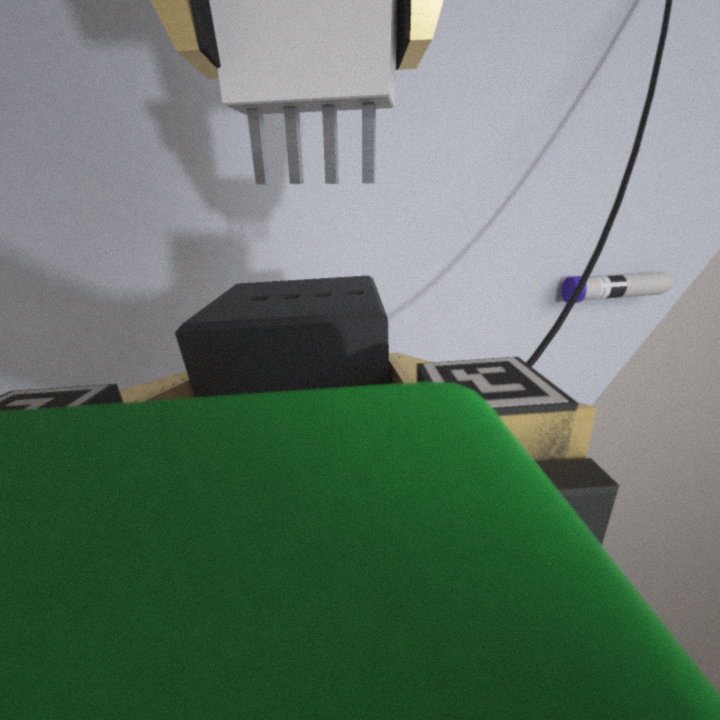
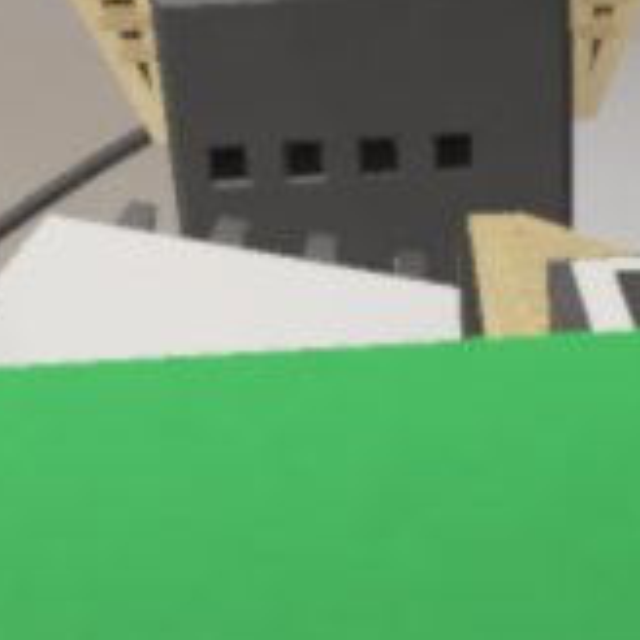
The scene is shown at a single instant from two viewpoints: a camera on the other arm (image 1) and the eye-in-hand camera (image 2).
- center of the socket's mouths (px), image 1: (306, 295)
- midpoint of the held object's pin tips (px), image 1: (314, 183)
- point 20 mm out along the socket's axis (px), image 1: (295, 208)
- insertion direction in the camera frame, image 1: [0.05, 0.90, 0.42]
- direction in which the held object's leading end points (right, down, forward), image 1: [0.00, 0.91, 0.42]
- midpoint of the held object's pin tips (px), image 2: (277, 239)
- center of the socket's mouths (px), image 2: (342, 159)
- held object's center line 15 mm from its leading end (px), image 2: (252, 310)
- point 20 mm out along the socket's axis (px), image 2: (334, 227)
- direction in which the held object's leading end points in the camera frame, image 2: [0.01, -0.39, 0.92]
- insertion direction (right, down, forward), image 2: [-0.04, -0.39, 0.92]
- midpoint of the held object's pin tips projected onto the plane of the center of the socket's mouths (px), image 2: (296, 153)
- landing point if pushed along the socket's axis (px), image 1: (325, 295)
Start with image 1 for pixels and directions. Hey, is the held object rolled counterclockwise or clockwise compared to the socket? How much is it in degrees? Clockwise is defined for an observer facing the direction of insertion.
13.3° clockwise
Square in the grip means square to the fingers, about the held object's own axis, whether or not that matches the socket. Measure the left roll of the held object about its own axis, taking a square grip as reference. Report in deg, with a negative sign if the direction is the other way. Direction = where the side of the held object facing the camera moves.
13.3
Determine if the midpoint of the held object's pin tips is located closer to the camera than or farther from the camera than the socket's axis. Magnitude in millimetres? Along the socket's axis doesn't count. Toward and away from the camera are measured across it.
1.5 mm closer
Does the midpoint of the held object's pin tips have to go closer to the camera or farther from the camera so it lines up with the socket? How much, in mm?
1.5 mm farther
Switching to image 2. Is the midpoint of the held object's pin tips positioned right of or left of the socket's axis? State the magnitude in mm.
4.9 mm left
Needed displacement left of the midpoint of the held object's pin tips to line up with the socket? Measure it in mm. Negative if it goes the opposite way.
-4.9
